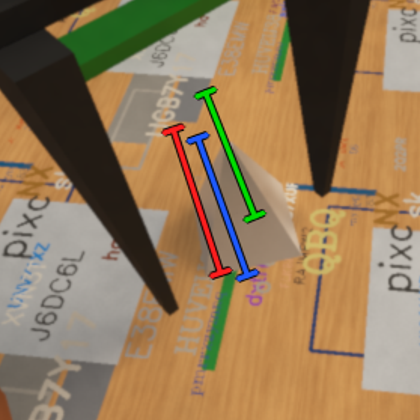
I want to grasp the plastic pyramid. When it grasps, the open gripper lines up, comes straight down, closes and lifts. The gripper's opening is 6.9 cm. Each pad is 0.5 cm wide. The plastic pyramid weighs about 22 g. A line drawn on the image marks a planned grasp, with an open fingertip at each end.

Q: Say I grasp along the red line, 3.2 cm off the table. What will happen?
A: The fingers miss it, and close on air.
